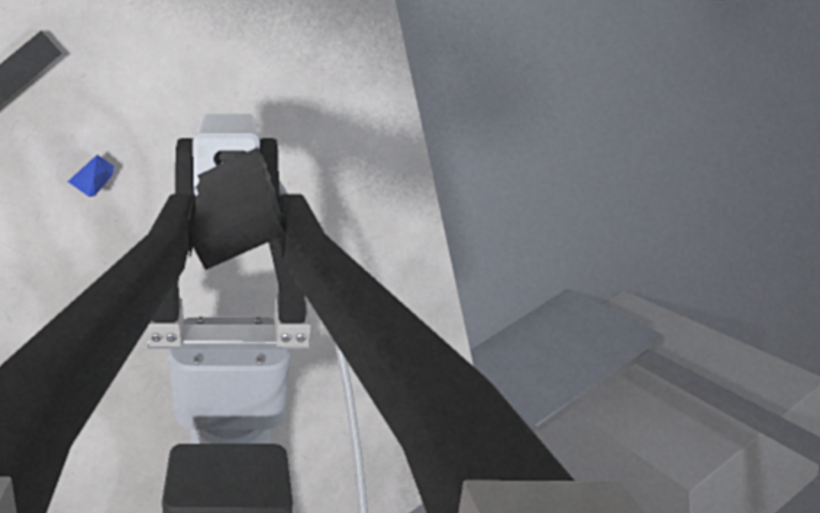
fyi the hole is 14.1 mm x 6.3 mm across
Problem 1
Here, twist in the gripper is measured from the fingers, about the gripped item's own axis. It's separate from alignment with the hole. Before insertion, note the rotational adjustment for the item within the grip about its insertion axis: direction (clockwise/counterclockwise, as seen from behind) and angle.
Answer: Clockwise, 25°

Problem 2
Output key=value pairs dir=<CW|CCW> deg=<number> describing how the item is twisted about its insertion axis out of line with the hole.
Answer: dir=CCW deg=25

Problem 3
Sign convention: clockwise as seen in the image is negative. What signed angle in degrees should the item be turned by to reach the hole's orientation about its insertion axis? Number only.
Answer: -25

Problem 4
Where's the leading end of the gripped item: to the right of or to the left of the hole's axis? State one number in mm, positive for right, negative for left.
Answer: 0.0

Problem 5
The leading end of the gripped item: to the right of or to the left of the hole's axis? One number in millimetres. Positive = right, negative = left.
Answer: 0.0

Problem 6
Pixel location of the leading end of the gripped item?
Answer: (231, 166)

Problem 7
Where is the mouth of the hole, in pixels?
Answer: (231, 158)

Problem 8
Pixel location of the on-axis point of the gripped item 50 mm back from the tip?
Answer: (236, 213)

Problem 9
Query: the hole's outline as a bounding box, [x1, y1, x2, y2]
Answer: [215, 151, 248, 166]

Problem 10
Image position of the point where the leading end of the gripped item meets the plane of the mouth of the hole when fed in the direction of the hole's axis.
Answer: (231, 159)

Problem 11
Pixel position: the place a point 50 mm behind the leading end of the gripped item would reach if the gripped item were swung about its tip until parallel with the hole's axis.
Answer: (230, 214)

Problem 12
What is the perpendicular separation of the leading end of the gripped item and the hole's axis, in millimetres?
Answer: 0.0 mm
